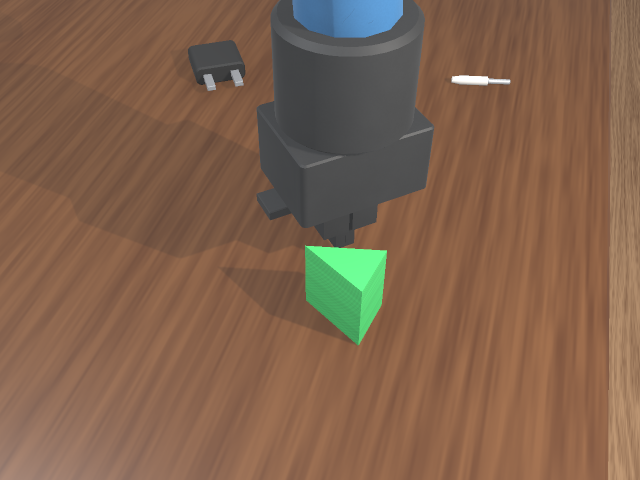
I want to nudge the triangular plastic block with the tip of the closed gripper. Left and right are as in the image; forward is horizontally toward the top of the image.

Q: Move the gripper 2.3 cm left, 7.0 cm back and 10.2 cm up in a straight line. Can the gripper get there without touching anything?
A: Yes.
